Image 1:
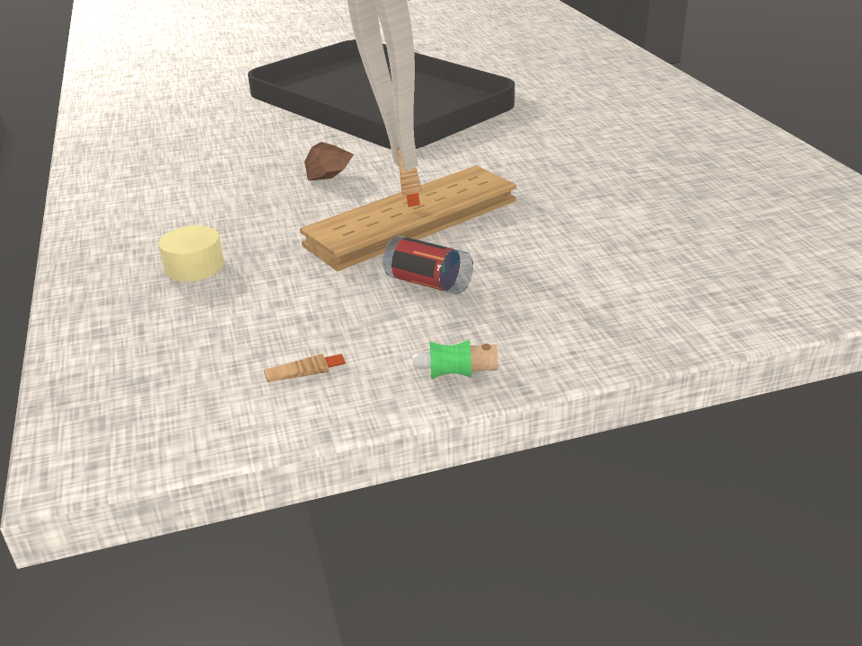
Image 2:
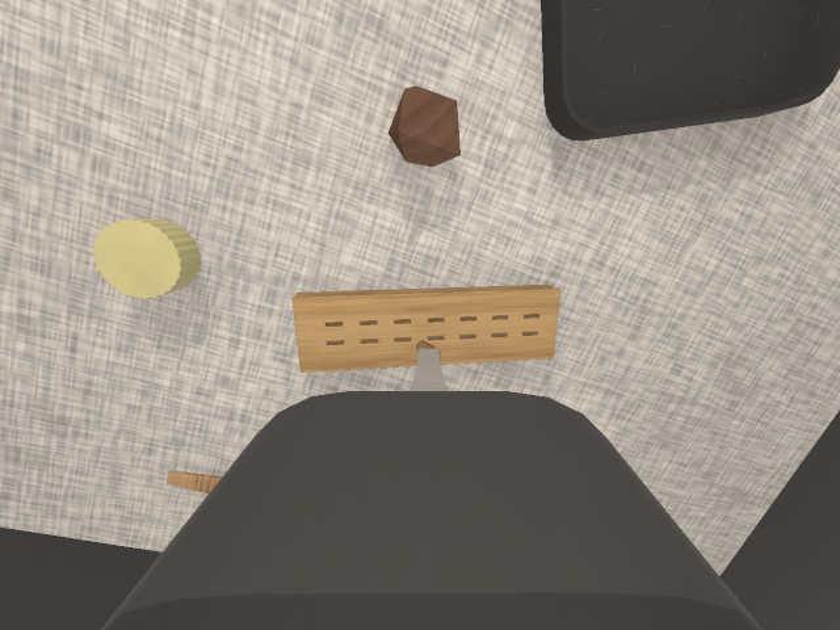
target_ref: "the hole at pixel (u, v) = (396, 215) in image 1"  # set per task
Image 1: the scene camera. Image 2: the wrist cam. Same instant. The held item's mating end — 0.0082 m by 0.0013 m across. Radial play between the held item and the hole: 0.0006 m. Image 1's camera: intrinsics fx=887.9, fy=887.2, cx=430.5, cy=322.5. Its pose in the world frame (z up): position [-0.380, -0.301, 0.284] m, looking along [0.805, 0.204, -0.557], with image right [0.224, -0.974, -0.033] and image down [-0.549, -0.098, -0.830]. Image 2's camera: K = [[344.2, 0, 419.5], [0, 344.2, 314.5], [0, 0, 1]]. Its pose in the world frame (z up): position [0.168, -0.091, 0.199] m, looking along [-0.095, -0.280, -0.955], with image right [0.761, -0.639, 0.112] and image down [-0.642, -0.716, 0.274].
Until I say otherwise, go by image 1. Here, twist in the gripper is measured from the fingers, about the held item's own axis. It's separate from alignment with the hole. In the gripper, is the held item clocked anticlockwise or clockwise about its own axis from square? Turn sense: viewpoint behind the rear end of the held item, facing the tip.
Clockwise
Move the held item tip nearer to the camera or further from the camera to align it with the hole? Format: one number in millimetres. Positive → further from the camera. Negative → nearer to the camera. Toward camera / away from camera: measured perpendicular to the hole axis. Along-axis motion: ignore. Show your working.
Image 1: tip at (414, 205), hole at (396, 215)
Image 2: tip at (427, 343), hole at (403, 340)
Let g be the gap along the axis, d the offset away from image 1's camera, and s the offset to the right in image 1
s ≈ 12.4 mm
In image 1 it looks 5.6 mm out along the axis: 0.89 g + 0.45 d - 0.01 s = 5.6
In image 2 it looks 4.8 mm out along the axis: 0.35 g - 0.68 d + 0.65 s = 4.8
Solving: g = 3.2 mm, d = 6.4 mm
So: -6.4
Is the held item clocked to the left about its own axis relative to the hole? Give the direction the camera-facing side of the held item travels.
Yes
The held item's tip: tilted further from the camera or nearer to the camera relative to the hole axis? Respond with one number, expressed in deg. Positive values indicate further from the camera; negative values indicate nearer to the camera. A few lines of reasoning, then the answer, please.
If it were straight, the held item would be seen about 64° from end-on
It's seen about 63° from end-on
Its rear end leans 64 - 63 = 1° nearer to the camera, so its tip points further from the camera
So: 1
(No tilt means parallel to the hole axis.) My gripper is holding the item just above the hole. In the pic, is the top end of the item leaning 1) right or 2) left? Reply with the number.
2
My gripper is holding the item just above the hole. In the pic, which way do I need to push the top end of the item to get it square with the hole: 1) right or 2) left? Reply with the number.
1
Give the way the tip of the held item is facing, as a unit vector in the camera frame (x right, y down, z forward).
[0.14, 0.81, 0.56]
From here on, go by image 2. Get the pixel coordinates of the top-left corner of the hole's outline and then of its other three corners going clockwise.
(394, 338), (411, 337), (411, 341), (394, 342)
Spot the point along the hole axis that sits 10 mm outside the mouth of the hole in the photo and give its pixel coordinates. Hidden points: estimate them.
(404, 346)
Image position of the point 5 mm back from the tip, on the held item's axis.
(427, 346)
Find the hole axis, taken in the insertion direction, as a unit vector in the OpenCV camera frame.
[-0.11, -0.27, 0.96]
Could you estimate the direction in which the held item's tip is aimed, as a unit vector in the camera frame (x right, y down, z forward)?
[-0.02, -0.22, 0.98]
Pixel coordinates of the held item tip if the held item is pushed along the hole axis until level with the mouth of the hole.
(426, 342)
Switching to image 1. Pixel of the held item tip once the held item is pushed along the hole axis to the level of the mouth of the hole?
(414, 209)
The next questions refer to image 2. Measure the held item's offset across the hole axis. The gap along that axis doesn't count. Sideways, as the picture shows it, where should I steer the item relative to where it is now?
Further left
